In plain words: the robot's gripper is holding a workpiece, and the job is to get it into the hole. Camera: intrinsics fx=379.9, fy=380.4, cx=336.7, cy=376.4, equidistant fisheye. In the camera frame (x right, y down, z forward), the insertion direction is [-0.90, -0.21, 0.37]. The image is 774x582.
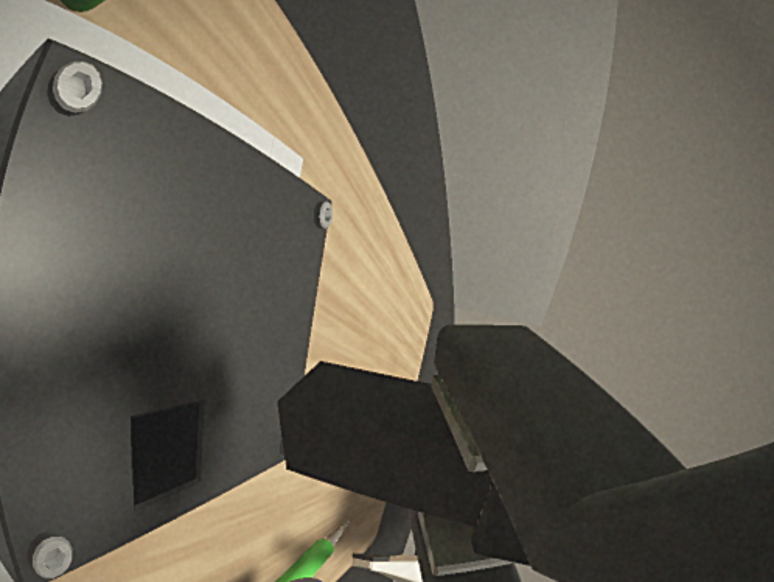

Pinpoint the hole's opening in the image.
(169, 453)
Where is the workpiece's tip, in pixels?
(303, 414)
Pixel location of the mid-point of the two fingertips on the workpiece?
(464, 437)
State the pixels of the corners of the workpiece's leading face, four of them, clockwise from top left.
(277, 401), (320, 360), (323, 424), (286, 469)
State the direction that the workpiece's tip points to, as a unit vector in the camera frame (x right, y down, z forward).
[-0.91, -0.20, 0.37]
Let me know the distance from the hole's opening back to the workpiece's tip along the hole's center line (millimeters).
17.0 mm
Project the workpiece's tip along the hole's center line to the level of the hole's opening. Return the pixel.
(220, 389)
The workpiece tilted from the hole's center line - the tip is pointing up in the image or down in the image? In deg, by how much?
Down, 0.6°
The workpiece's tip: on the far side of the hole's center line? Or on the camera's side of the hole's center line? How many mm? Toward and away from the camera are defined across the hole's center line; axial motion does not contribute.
Far side, 6.8 mm
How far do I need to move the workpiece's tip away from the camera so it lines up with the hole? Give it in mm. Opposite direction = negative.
-6.8
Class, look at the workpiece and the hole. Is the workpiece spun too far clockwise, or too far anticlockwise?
anticlockwise
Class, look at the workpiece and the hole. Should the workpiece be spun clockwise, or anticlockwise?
clockwise
